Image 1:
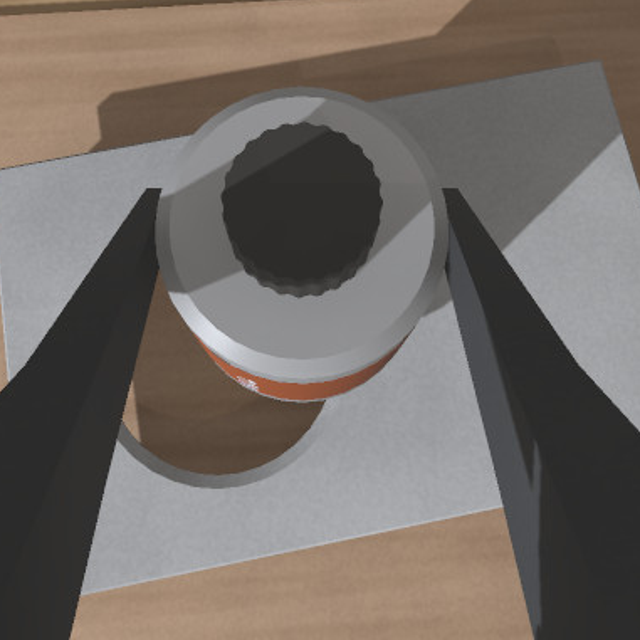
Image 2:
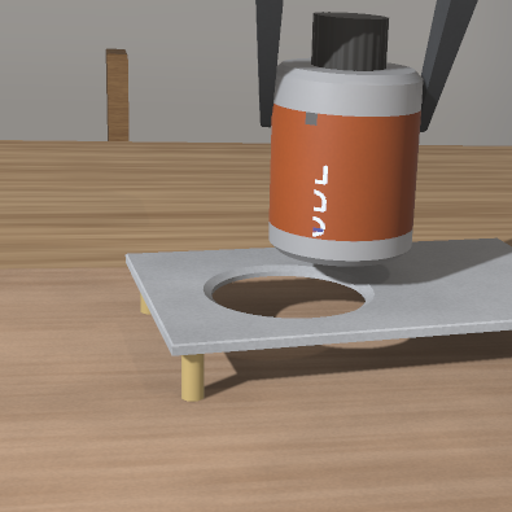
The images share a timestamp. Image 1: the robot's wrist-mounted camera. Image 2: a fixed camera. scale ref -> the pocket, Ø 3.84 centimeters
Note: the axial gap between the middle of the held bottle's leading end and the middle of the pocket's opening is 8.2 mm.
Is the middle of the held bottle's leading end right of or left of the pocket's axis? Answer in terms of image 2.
right

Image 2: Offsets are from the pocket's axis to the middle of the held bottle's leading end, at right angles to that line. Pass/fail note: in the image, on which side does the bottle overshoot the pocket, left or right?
Right

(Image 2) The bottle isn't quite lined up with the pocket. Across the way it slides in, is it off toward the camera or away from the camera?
away

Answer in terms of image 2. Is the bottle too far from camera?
Yes
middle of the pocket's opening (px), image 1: (219, 350)
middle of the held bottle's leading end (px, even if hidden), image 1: (301, 283)
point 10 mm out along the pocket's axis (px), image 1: (215, 343)
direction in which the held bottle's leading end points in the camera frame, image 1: [0.00, 0.37, 0.93]
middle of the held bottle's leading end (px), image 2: (340, 247)
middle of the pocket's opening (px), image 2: (289, 289)
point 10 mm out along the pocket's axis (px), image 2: (290, 251)
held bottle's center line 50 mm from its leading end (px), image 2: (349, 49)
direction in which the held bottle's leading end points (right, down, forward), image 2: [-0.06, 0.95, 0.32]
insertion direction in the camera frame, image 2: [-0.06, 0.95, 0.32]
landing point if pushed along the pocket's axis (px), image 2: (338, 278)
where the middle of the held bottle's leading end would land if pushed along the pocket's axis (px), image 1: (301, 291)

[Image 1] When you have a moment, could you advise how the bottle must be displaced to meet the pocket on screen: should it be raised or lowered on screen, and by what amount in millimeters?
Lowered, 9.5 mm

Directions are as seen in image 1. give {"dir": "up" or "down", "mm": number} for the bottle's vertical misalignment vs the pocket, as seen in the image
{"dir": "up", "mm": 9.5}
